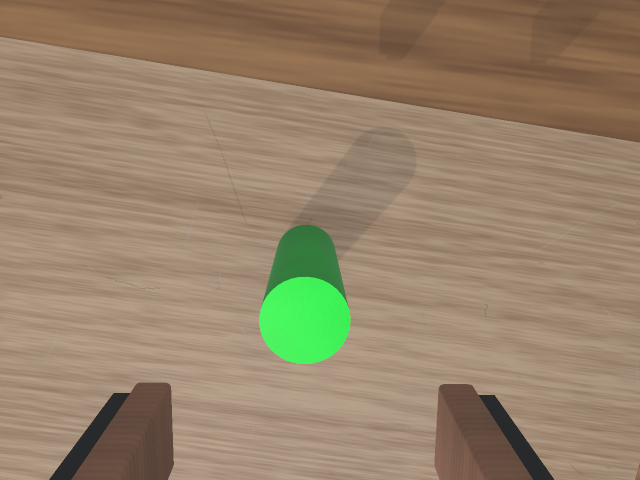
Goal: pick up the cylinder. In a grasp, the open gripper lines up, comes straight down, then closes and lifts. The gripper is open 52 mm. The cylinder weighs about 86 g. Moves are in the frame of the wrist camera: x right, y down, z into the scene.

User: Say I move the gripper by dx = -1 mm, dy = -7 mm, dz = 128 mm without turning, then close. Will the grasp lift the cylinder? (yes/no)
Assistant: yes

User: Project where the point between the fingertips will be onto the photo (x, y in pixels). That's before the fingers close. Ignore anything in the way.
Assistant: (309, 309)

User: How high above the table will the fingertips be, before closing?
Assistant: 79 mm

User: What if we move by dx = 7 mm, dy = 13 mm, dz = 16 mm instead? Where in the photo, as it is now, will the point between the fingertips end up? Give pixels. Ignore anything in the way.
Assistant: (338, 460)
